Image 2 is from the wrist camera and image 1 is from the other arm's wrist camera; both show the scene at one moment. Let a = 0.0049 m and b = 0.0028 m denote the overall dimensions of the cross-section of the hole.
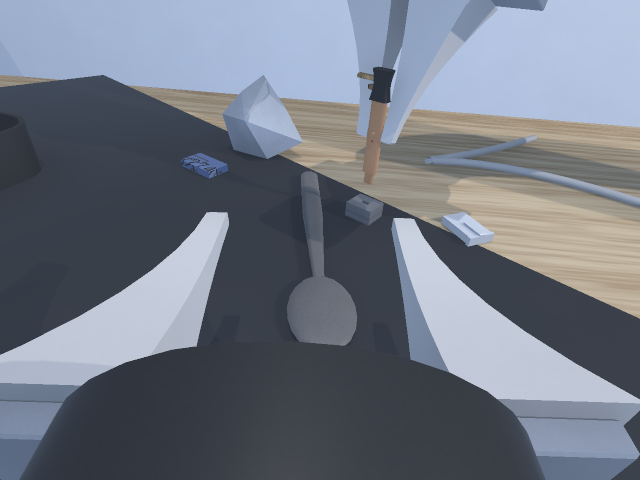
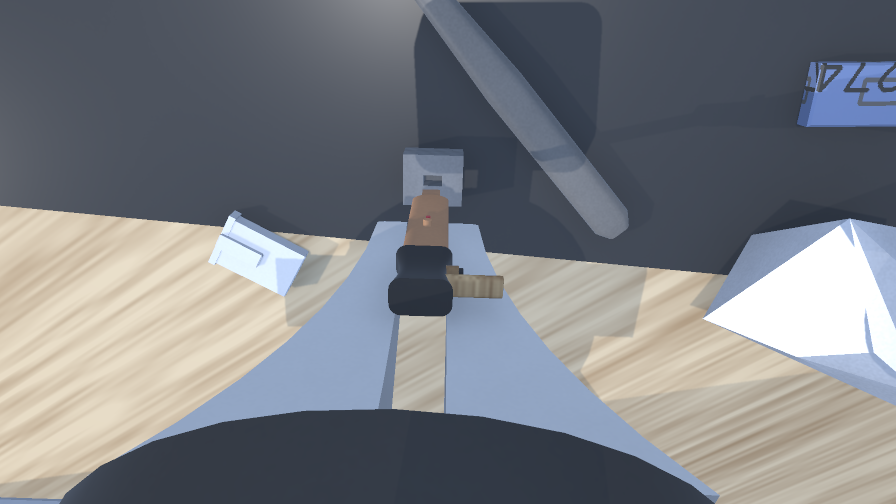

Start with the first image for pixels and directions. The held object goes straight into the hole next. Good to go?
Yes. It's lined up and straight, so guide it straight in.
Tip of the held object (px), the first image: [367, 182]
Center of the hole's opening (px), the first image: [365, 202]
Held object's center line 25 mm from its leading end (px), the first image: [374, 138]
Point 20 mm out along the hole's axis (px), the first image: [369, 169]
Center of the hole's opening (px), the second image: [432, 180]
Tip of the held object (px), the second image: [431, 193]
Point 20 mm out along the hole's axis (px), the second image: [430, 202]
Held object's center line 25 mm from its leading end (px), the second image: [427, 227]
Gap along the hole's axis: 12 mm
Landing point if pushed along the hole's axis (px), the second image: [432, 180]
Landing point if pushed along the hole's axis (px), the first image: [365, 202]
